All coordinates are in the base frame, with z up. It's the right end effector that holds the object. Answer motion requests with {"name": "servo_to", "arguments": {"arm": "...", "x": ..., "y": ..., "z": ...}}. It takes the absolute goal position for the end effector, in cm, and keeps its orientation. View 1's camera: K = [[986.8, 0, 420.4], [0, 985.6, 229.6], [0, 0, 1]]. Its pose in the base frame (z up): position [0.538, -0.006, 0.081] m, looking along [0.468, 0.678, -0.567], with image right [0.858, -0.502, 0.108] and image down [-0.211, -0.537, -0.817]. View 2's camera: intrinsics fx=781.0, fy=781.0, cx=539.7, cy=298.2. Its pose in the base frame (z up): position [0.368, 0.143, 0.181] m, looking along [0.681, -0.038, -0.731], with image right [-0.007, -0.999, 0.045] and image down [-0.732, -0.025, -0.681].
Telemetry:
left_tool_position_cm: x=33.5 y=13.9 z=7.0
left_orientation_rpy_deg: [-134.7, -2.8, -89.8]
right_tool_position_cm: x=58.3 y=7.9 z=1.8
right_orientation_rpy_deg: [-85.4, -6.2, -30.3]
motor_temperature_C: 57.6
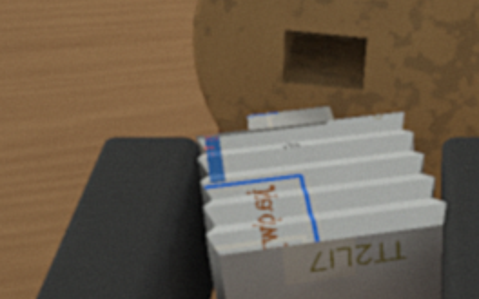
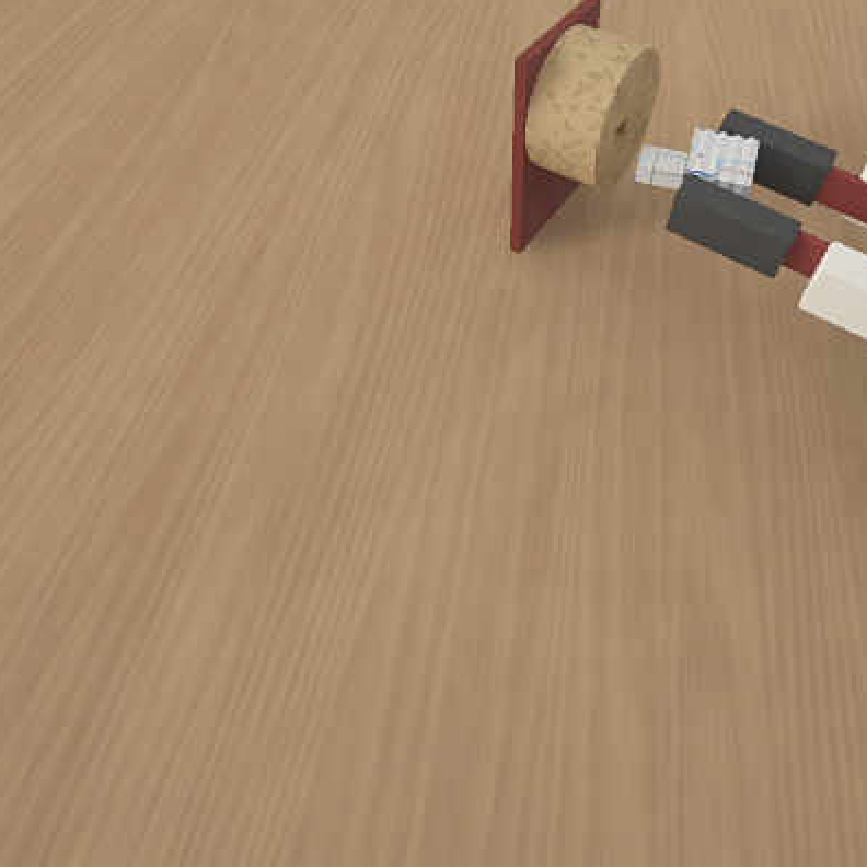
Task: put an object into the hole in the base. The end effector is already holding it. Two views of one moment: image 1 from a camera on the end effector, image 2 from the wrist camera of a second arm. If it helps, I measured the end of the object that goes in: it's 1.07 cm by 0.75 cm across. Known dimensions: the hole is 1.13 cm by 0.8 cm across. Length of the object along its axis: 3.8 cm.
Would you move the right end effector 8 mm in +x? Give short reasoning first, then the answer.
Now at x=58.3 y=7.9 z=1.8
Move by x=0.8 y=0.0 z=0.0
x: 58.3 + 0.8 = 59.1
y: 7.9 + 0.0 = 7.9
z: 1.8 + 0.0 = 1.8
So: {"name": "servo_to", "arguments": {"arm": "right", "x": 59.1, "y": 7.9, "z": 1.8}}
